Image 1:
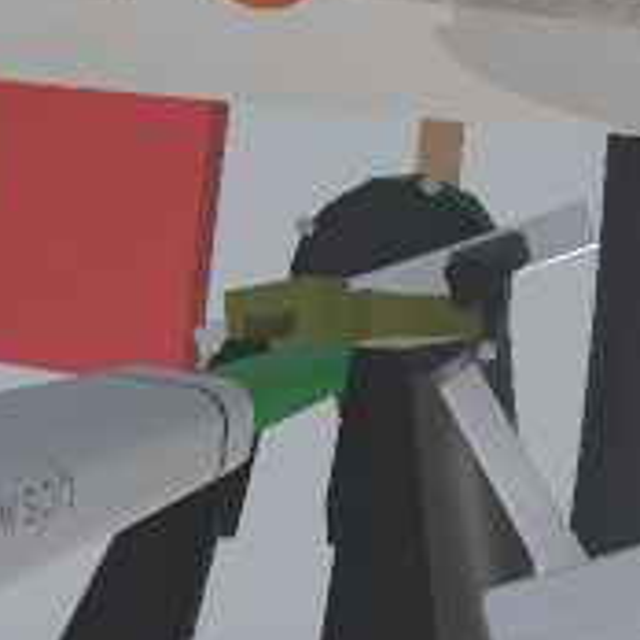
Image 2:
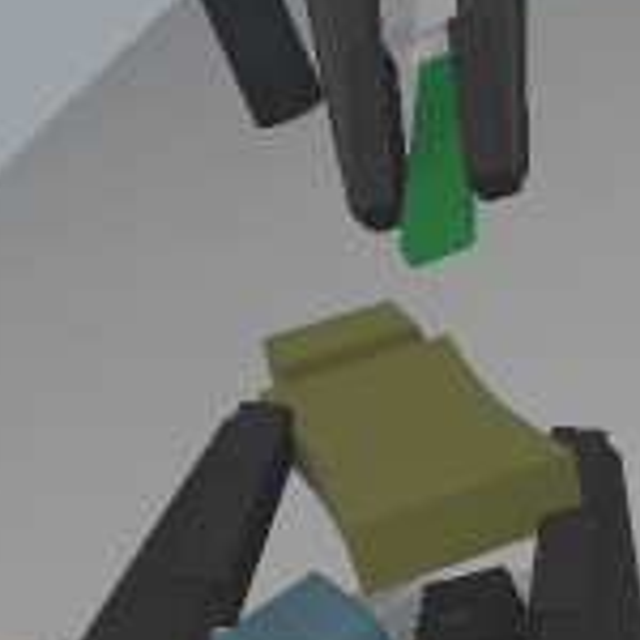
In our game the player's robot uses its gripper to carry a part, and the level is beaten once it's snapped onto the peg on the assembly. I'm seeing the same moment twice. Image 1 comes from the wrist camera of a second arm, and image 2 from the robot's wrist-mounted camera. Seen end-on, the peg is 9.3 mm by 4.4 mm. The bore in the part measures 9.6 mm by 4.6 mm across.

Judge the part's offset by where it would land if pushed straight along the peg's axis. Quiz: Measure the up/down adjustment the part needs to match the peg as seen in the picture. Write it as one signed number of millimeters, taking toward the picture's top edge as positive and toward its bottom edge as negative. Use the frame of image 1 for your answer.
-4 mm

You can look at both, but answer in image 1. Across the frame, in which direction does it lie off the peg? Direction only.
left

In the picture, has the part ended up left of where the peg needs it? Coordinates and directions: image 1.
Yes

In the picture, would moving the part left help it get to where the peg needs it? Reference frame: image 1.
No

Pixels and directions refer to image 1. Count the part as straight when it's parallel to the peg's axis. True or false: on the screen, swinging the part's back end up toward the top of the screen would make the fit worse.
False

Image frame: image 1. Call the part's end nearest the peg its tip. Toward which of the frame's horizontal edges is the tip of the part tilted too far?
Toward the top edge

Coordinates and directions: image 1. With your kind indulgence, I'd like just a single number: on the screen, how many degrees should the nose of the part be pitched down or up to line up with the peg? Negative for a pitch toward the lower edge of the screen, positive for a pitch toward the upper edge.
-2°

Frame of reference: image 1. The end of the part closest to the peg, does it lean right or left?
It leans left.

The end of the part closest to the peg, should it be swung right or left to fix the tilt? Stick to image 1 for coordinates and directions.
It should be swung right.
